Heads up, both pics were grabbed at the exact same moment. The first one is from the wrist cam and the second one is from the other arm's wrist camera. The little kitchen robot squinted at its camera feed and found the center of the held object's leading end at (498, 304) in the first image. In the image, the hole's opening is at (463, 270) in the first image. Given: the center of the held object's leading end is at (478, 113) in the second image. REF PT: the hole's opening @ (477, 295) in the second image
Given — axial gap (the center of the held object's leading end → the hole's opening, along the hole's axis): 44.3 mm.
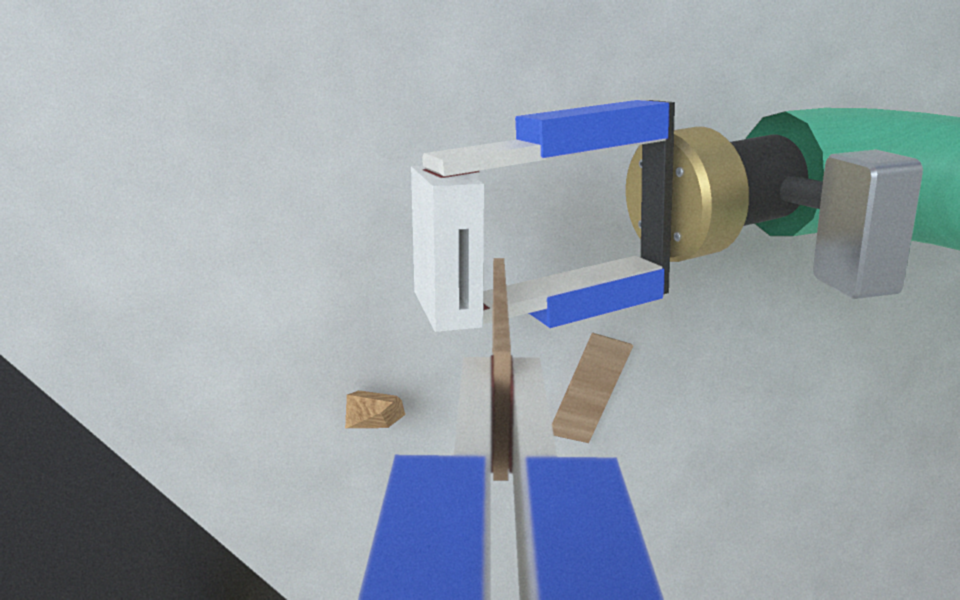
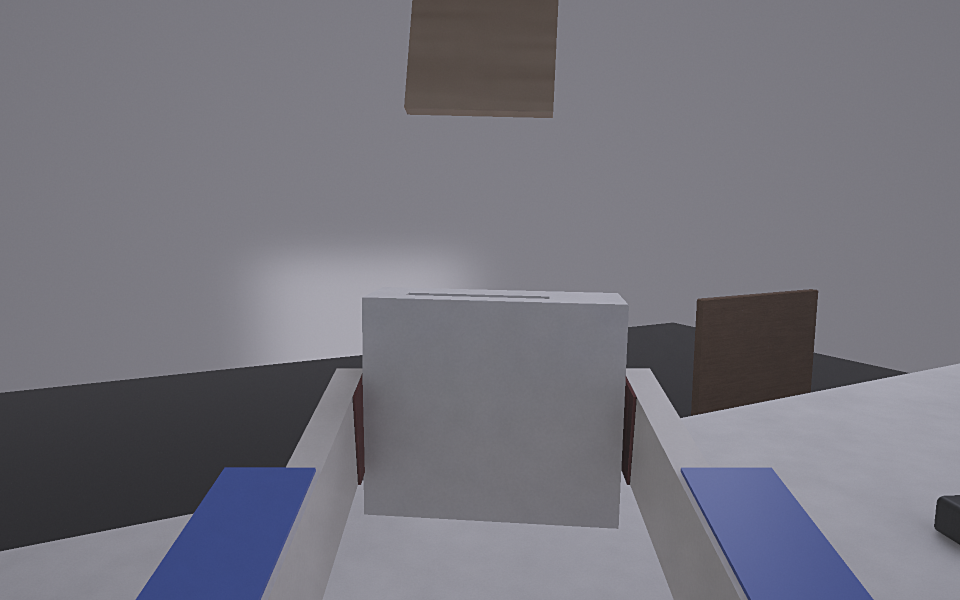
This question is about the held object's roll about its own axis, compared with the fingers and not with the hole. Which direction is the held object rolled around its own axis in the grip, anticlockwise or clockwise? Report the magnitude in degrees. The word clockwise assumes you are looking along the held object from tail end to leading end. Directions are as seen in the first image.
0 degrees
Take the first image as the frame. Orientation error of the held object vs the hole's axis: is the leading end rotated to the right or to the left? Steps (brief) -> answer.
Leading end at (498, 304)
50 mm back along its center line: (499, 359)
If it were straight, that would be at (544, 360)
The difference has a component of 42.8 px to the left
At about 3.21 px/mm, that's 42.8 / 3.21 = 13.3 mm
Its tail end leans asin(13.3 / 50) = 15° that way, so its leading end points to the right
Answer: Right
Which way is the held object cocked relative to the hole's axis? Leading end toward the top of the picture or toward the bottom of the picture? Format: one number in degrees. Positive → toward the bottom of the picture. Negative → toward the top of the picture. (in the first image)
1
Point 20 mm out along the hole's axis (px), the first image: (475, 284)
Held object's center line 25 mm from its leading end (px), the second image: (484, 15)
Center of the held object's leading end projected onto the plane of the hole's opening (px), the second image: (475, 297)
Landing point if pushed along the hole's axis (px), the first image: (469, 270)
